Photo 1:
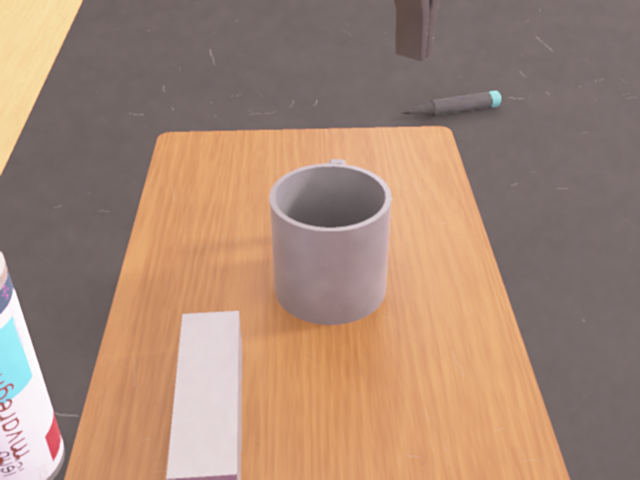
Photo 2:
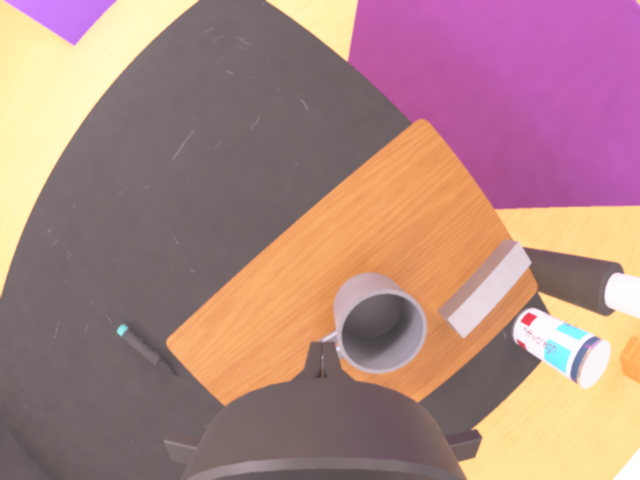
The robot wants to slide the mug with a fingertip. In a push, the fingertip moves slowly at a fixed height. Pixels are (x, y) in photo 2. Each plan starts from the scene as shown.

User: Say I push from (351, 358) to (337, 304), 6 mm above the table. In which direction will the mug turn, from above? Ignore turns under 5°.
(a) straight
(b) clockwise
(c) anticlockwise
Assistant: b

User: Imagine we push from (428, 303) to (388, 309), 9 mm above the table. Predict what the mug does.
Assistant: It slides along with almost no turn.

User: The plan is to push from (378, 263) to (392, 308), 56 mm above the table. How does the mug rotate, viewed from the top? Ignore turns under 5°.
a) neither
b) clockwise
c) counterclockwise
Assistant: b

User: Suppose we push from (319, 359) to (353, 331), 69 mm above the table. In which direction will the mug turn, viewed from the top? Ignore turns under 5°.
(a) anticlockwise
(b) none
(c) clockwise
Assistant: c

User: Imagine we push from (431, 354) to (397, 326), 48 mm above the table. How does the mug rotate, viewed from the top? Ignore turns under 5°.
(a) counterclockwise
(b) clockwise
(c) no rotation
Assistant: a

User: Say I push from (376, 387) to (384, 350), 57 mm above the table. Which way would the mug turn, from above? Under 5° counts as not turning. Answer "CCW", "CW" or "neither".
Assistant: CCW

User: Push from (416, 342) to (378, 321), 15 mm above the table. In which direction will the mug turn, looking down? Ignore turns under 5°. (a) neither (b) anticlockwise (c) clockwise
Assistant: a
